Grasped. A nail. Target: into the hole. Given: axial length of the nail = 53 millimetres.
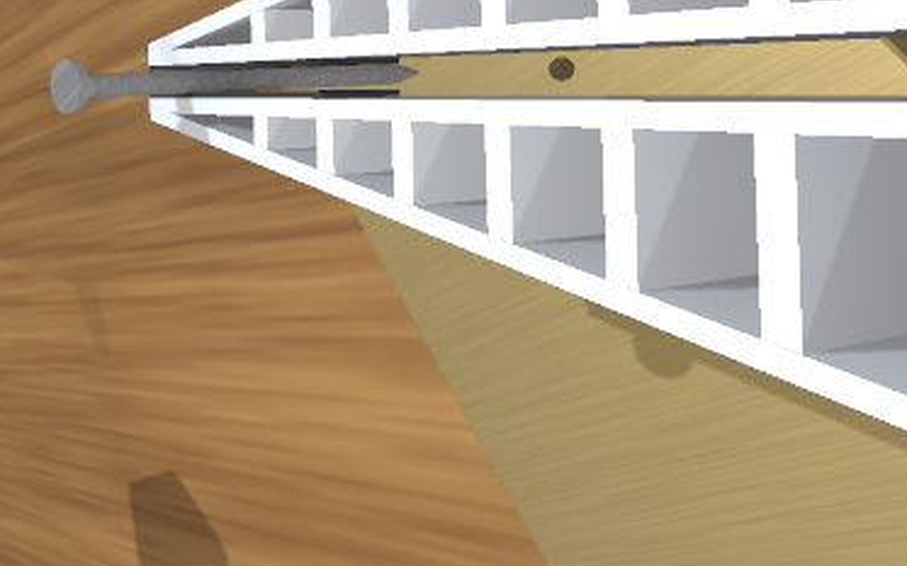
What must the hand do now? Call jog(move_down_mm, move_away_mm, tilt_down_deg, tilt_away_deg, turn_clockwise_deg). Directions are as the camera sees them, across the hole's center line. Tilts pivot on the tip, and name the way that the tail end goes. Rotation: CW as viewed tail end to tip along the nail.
jog(0.0, 0.2, -1, 0, 0)

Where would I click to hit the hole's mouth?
[561, 68]

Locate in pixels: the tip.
[417, 72]

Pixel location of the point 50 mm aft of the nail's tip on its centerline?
[87, 85]

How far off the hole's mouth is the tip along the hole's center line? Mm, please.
27.4 mm

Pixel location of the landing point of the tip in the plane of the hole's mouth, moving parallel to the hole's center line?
[562, 68]

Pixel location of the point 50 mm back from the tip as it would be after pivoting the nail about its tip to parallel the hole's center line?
[87, 81]

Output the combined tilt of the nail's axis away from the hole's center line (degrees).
1 degree
